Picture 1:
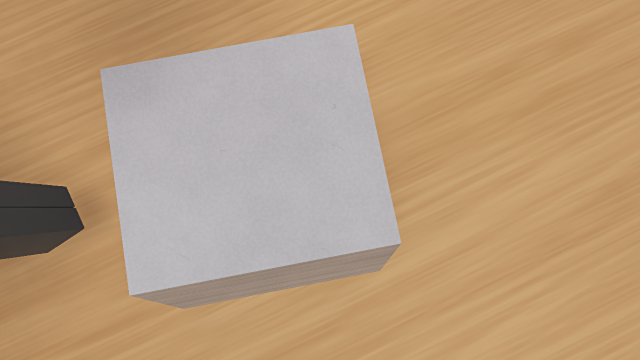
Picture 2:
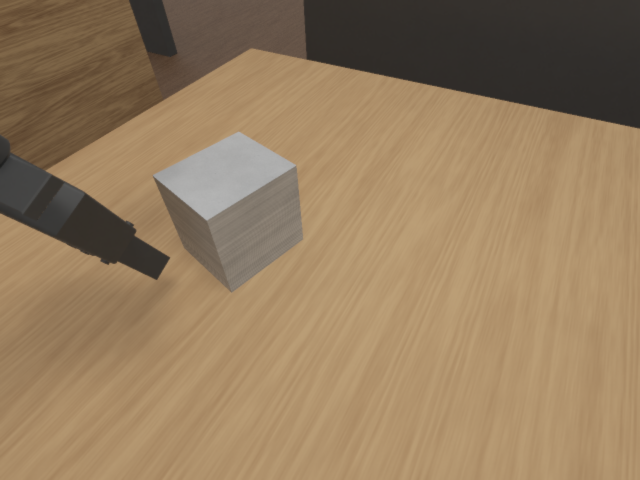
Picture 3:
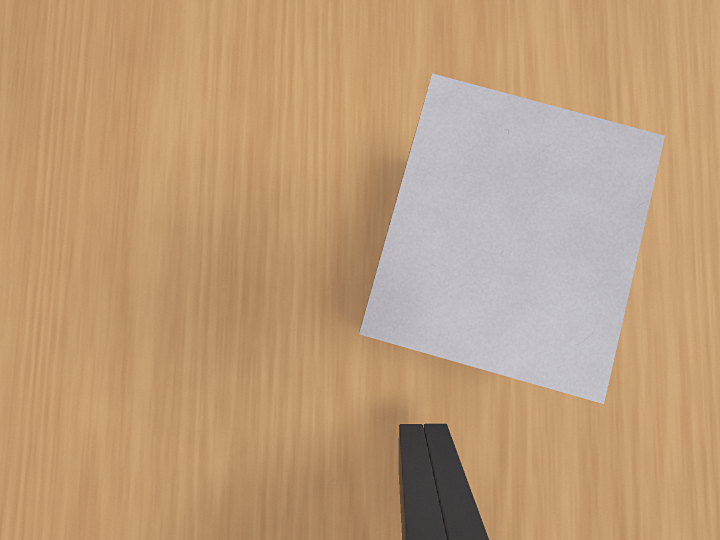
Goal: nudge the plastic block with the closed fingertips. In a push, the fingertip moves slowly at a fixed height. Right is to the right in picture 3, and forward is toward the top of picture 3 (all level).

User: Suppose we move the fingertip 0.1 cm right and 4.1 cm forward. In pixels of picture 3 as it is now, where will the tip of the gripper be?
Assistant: [424, 321]

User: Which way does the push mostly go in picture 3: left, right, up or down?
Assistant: up

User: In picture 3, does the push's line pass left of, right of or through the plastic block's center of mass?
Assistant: Left of it

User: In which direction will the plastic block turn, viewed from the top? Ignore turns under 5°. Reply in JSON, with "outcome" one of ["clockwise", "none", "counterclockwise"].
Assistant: {"outcome": "clockwise"}
